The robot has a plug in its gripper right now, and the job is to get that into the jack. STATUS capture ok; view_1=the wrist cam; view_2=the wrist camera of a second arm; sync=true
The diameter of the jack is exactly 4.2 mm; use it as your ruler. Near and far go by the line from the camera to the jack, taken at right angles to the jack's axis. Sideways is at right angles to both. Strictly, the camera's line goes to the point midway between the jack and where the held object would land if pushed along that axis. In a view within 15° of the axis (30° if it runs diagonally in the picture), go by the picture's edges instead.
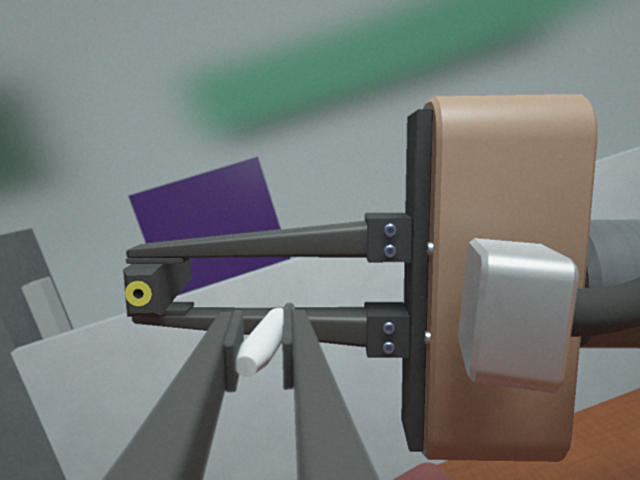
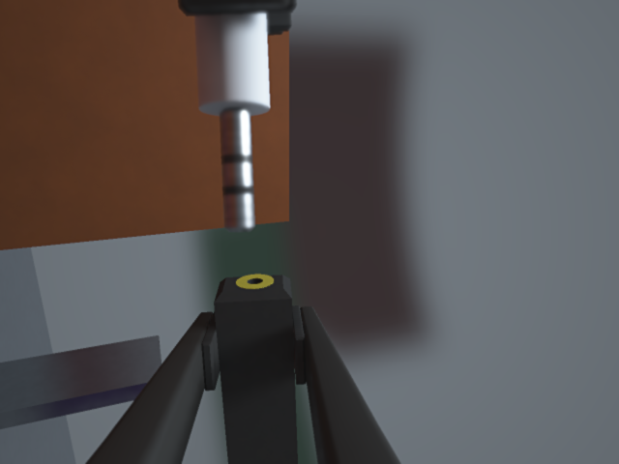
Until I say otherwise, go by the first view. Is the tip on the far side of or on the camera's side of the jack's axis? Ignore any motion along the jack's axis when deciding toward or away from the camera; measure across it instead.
camera's side
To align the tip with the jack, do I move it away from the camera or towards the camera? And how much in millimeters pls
away, 30.9 mm
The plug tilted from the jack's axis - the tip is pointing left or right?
right
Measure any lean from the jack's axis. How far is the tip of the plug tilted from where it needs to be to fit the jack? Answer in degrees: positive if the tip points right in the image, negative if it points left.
+12°
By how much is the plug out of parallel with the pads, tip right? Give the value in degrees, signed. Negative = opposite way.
14
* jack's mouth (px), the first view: (138, 293)
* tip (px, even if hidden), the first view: (290, 307)
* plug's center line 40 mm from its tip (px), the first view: (252, 357)
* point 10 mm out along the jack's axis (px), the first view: (129, 301)
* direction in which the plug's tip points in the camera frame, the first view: [0.16, -0.16, 0.97]
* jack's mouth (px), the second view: (254, 281)
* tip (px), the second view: (240, 231)
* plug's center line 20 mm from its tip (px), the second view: (232, 55)
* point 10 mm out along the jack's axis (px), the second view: (252, 244)
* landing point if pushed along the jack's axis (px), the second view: (254, 443)
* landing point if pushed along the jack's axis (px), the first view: (289, 283)
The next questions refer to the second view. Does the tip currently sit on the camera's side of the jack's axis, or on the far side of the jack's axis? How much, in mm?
camera's side, 57.2 mm
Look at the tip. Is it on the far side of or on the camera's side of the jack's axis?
camera's side
